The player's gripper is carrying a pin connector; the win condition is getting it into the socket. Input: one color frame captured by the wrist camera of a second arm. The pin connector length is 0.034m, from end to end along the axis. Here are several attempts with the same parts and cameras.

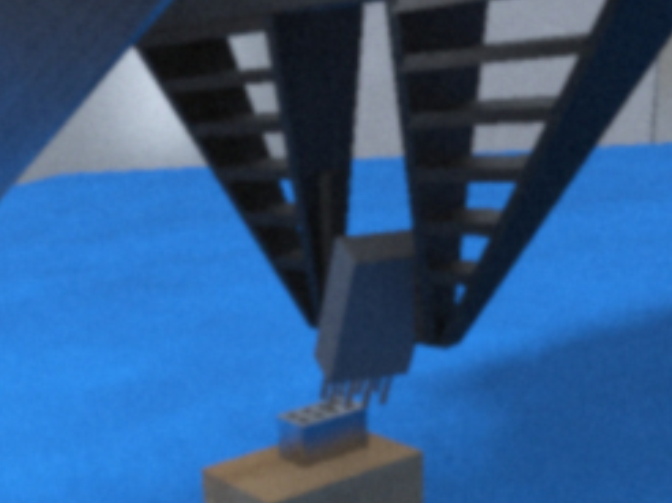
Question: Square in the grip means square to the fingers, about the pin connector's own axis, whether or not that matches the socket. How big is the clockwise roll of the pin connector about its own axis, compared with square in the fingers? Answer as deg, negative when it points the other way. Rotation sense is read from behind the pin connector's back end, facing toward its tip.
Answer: 30
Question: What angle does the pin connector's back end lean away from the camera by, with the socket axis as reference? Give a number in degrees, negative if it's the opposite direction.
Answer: -22
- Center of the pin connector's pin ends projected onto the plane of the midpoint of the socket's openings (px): [352, 407]

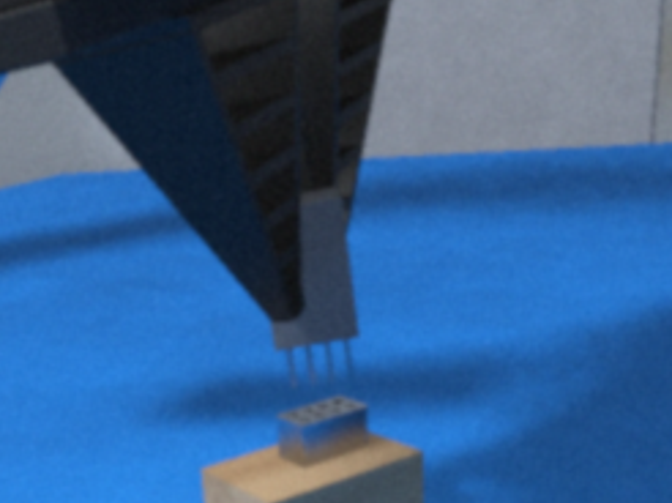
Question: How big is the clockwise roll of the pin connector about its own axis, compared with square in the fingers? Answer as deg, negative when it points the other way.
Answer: -24
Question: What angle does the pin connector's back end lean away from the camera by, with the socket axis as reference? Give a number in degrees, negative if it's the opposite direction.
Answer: -4
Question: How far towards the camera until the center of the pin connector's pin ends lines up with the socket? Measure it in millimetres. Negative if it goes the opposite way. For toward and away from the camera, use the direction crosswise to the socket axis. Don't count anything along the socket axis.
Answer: 2.1
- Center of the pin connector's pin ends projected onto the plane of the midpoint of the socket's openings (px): [323, 407]

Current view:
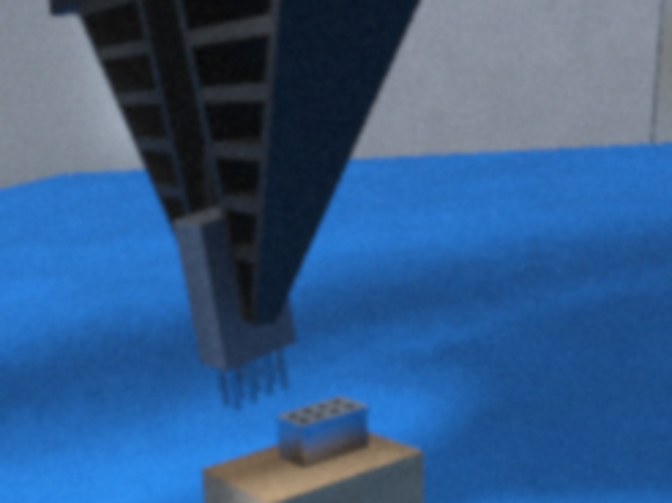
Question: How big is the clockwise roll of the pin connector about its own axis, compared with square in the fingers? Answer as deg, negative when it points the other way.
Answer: -11
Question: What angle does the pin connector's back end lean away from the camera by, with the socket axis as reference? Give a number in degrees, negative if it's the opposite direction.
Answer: -4
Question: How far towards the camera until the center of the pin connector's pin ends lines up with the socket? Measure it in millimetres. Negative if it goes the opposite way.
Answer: -9.0
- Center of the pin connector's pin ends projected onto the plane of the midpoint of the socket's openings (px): [258, 431]

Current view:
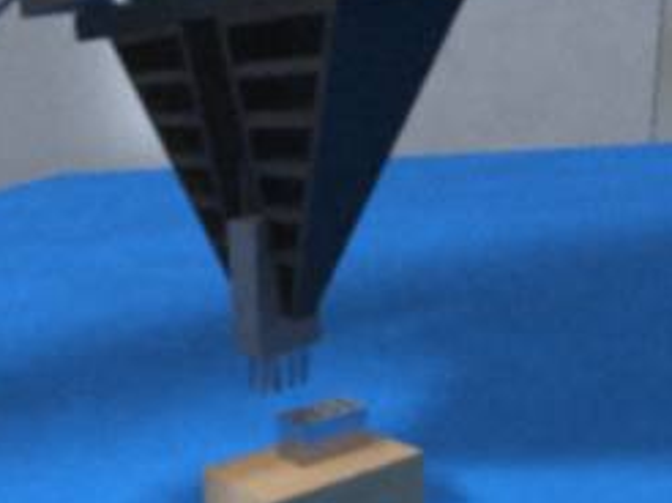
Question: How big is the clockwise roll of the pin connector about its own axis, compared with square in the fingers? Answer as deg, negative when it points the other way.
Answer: -9
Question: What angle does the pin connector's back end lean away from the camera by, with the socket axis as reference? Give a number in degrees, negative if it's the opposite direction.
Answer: -2
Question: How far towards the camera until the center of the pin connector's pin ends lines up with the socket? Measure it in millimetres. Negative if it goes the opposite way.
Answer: 12.2
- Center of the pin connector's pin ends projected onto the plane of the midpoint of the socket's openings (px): [278, 393]

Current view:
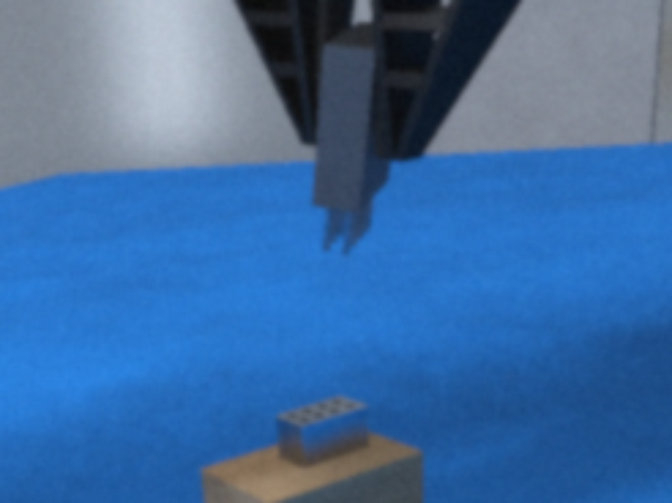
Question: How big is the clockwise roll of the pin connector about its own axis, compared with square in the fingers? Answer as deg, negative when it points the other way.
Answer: -31
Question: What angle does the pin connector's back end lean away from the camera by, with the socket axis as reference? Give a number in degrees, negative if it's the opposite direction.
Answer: -14
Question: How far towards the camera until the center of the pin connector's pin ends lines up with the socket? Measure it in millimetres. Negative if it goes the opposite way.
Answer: -1.0
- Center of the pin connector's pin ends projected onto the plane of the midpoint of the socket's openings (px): [352, 411]

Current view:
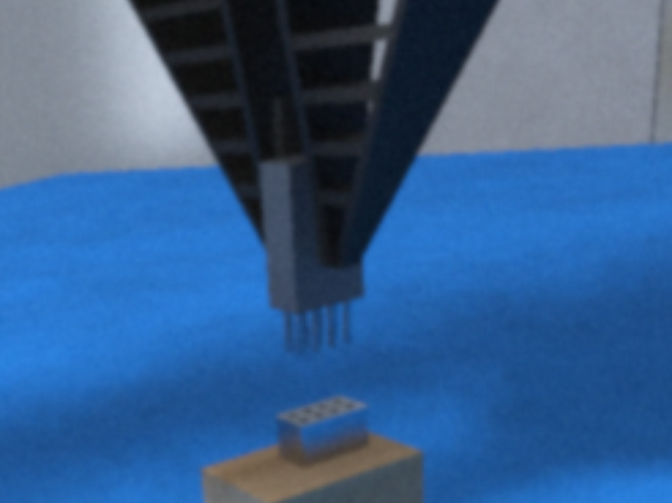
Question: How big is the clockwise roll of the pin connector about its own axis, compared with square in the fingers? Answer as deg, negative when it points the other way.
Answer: 0
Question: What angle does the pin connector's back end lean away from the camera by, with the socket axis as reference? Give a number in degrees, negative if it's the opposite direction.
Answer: 0
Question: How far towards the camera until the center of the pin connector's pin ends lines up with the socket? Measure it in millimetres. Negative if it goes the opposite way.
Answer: 0.0
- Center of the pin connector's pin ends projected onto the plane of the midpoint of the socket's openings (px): [321, 410]

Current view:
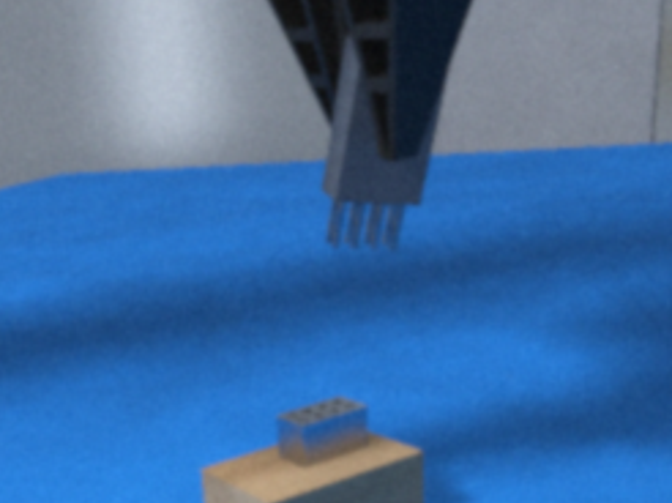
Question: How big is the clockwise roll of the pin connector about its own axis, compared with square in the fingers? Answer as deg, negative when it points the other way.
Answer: 3
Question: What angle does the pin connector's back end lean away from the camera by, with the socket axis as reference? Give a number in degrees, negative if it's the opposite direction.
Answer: -4
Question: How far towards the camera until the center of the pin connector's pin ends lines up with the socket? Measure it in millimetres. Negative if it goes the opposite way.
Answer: 2.1
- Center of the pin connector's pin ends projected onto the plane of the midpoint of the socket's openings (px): [365, 404]
